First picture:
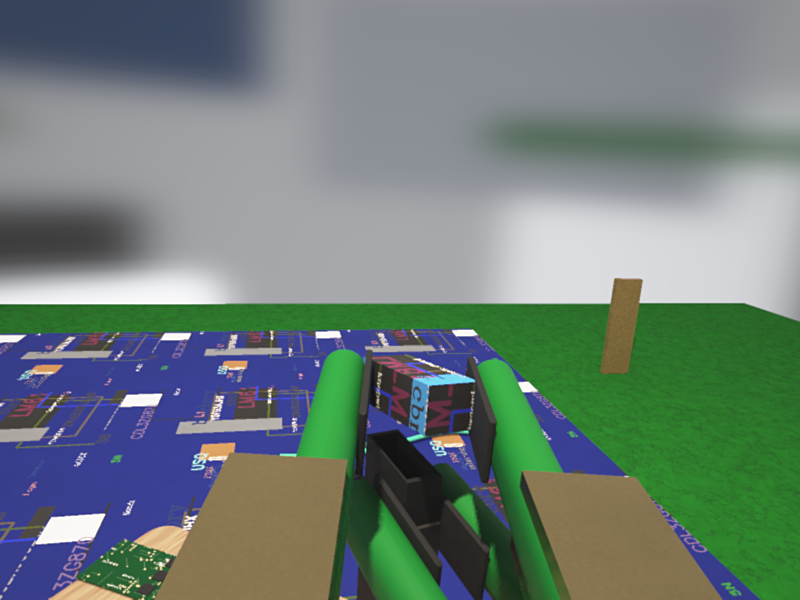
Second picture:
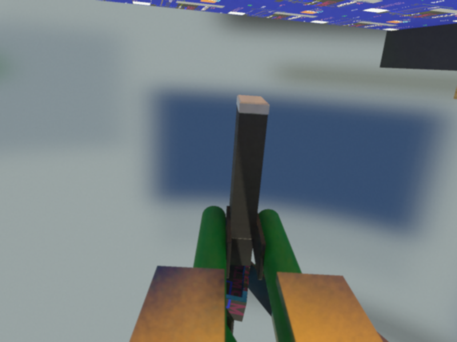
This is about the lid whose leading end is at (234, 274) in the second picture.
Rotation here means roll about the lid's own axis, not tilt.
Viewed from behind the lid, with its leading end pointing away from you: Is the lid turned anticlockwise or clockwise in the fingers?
anticlockwise

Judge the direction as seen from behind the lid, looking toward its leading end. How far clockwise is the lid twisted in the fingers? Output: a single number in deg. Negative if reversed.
-31

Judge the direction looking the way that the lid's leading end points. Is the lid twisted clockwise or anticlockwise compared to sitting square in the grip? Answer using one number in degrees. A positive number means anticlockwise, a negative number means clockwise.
31

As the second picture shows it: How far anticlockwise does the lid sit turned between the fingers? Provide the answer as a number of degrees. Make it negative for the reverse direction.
-31
